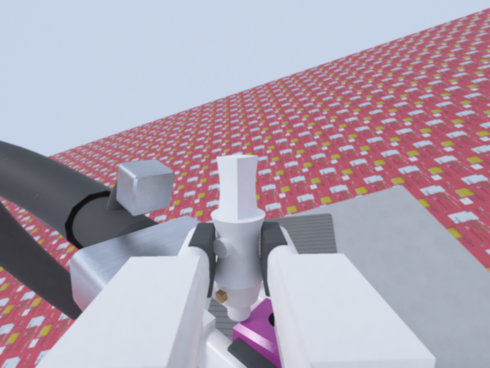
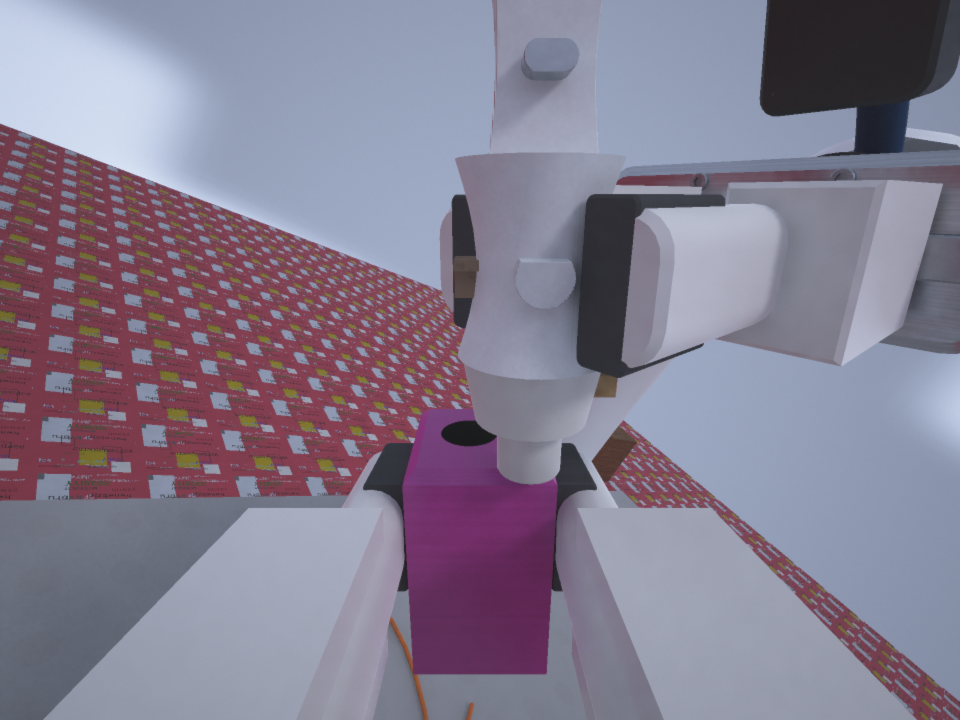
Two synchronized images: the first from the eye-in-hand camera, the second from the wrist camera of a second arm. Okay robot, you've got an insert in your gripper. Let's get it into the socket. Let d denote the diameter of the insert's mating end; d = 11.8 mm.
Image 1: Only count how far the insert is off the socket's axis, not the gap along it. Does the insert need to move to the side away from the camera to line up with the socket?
No
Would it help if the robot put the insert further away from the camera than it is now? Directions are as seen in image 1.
No
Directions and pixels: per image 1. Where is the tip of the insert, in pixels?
[239, 313]
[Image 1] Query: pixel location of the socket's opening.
[280, 319]
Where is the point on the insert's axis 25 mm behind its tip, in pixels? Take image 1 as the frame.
[238, 268]
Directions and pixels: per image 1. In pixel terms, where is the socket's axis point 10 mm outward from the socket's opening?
[281, 302]
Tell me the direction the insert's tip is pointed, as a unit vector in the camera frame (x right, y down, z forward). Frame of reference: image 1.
[0.00, 0.98, 0.20]
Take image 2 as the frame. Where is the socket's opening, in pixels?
[469, 432]
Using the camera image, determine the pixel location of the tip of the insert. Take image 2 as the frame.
[528, 467]
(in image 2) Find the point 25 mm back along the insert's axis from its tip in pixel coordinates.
[532, 339]
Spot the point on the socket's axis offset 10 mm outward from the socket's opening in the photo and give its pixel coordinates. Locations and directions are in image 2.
[469, 391]
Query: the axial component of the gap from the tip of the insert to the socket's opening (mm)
2.0 mm
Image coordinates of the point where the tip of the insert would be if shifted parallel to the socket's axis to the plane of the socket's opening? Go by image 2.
[527, 476]
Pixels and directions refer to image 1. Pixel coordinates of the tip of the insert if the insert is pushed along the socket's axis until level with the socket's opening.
[239, 316]
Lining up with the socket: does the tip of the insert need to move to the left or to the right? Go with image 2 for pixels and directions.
Left
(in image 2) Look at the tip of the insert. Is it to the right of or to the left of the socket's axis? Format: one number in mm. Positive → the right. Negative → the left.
12.0
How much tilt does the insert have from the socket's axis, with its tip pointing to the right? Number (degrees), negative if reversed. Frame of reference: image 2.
0
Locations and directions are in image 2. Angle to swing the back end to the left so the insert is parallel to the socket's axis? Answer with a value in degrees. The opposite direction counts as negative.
0
